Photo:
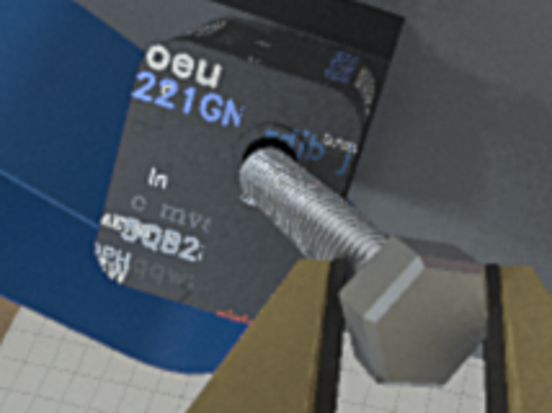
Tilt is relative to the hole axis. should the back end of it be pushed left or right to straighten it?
left
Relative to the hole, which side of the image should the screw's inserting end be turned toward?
Right
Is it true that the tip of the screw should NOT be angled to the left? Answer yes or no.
yes
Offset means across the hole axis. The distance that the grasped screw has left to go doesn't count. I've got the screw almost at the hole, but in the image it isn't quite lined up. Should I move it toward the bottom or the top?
top
